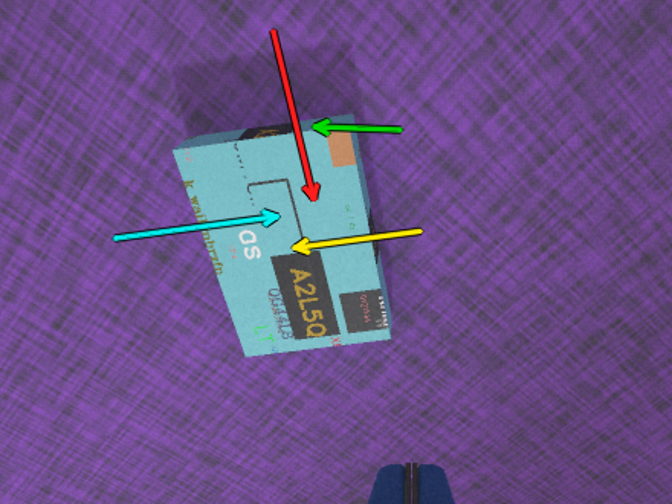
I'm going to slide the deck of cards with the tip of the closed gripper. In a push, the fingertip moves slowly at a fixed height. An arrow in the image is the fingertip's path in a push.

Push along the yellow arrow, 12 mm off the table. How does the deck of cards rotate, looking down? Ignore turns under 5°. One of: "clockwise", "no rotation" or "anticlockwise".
no rotation

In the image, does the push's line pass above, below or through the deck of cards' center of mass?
Through it

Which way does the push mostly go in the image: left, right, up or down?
left

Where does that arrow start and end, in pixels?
From (420, 231) to (295, 247)
